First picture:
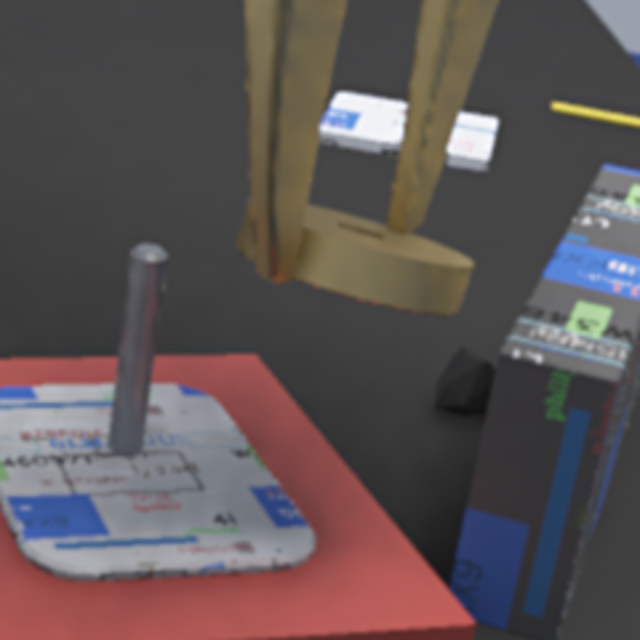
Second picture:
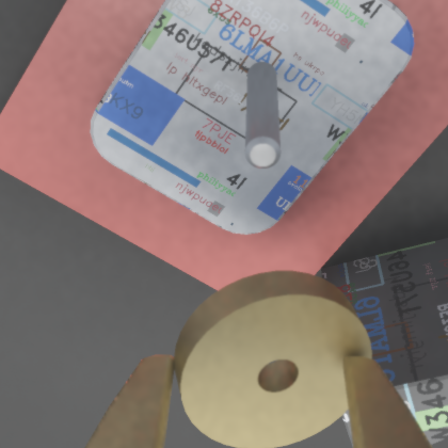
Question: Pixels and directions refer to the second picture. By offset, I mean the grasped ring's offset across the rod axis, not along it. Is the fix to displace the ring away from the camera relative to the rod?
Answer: No

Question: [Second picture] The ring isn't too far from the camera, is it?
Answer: Yes, it is.

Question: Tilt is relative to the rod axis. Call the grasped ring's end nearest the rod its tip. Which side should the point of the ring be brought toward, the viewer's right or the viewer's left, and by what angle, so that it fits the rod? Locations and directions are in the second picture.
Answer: The viewer's right, 14°

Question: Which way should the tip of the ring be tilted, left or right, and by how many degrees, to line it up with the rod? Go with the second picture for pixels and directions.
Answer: Right, 14 degrees

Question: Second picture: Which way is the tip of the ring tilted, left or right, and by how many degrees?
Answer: Left, 14 degrees
